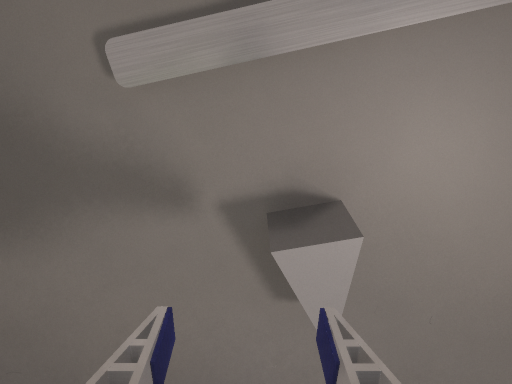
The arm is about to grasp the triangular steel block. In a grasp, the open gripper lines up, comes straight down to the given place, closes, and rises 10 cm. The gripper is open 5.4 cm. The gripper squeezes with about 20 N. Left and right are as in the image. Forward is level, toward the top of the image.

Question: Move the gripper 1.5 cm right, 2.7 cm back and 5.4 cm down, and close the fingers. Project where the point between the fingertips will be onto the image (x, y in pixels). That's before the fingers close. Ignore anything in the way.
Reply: (274, 284)

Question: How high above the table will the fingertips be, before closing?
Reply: 2.6 cm

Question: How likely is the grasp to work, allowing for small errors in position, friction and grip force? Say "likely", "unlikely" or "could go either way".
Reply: unlikely
